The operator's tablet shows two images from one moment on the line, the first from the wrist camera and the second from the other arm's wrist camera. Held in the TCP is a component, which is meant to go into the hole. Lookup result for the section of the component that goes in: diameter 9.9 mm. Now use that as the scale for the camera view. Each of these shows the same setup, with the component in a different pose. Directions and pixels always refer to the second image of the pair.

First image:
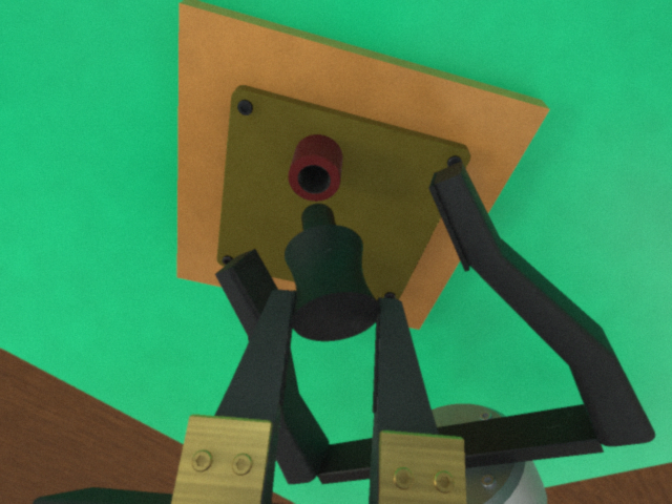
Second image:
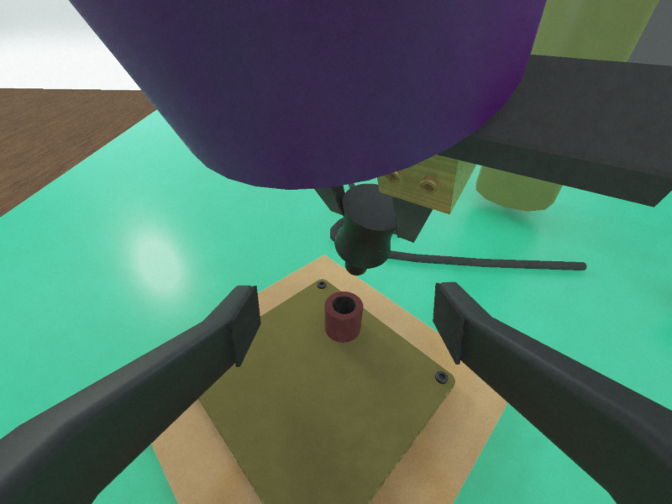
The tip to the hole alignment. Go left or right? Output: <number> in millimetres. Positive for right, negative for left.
-4

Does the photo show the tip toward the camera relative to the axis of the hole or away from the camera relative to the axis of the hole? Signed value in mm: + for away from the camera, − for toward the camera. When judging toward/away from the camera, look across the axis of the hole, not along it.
0

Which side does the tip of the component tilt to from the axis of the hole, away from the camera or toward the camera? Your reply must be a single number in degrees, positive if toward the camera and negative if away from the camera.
-14

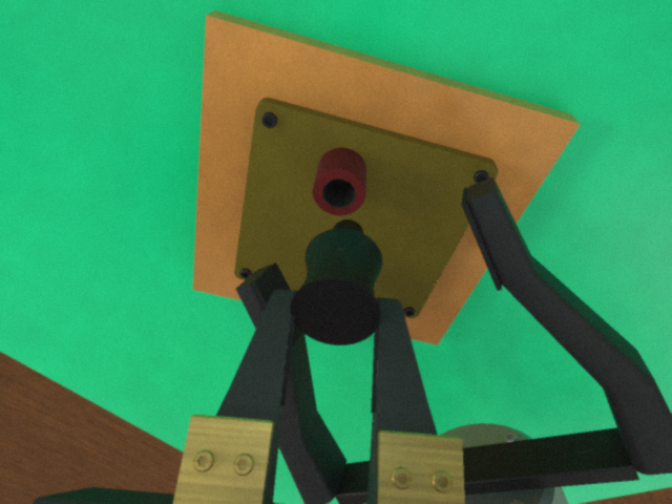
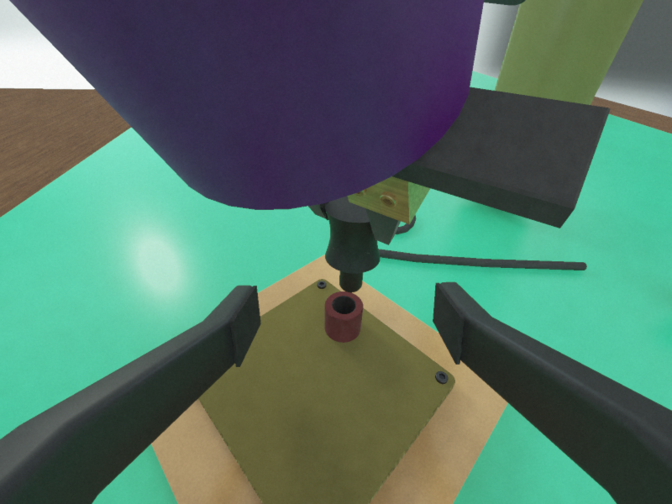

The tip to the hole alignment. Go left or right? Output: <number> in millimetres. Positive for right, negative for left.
-2

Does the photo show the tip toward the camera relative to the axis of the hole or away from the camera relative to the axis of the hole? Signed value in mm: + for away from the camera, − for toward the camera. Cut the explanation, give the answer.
-4

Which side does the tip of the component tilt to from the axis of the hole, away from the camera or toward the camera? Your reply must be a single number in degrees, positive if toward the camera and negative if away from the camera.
3

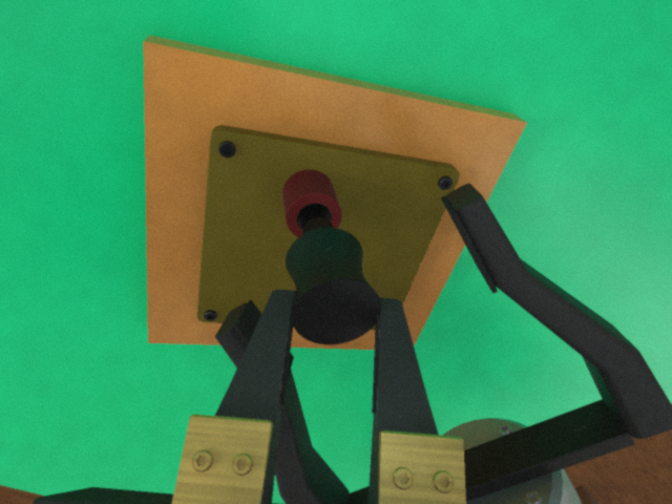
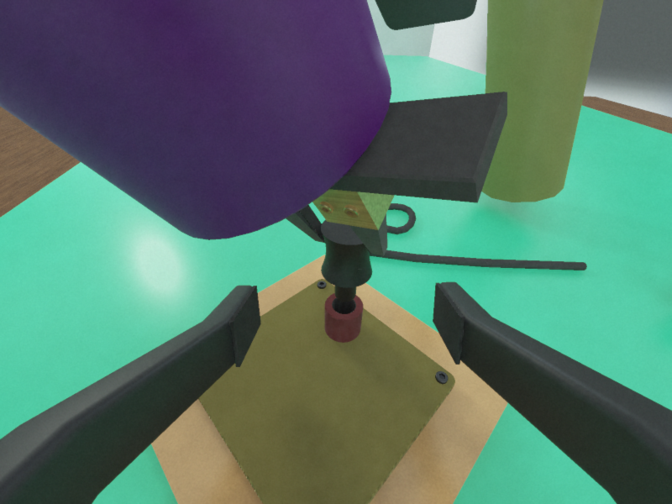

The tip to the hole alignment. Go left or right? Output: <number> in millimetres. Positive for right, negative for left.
0

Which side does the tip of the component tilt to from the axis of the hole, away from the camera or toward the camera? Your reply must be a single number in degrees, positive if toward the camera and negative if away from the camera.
0

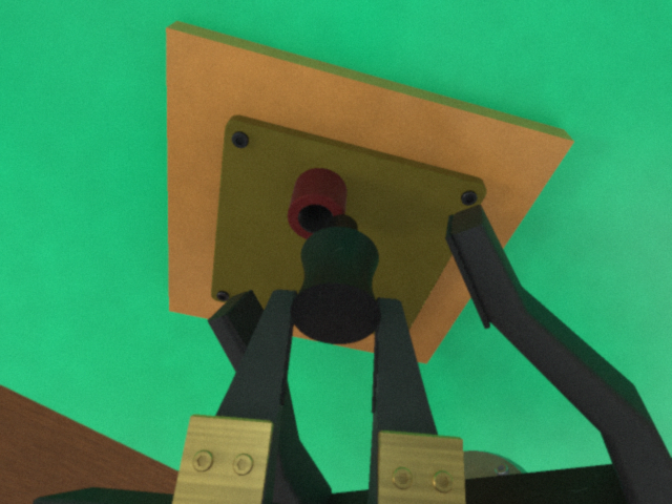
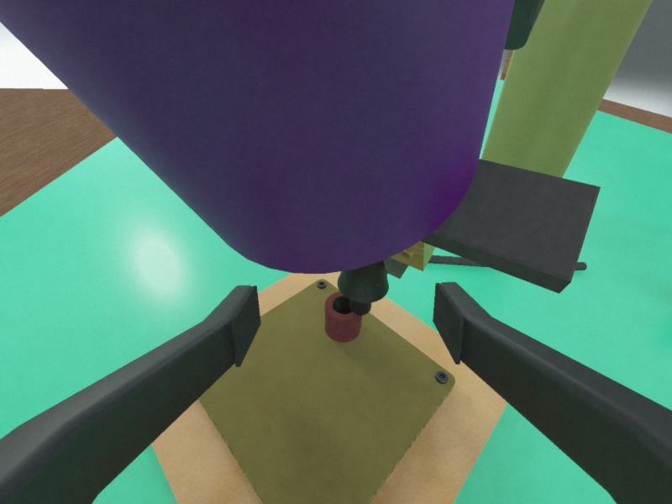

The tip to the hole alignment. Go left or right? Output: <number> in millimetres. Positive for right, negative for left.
-8

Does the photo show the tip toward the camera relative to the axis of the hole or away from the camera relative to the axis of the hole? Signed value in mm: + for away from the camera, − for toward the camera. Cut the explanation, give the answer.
-4

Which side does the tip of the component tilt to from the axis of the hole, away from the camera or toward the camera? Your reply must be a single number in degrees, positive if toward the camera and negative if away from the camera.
0
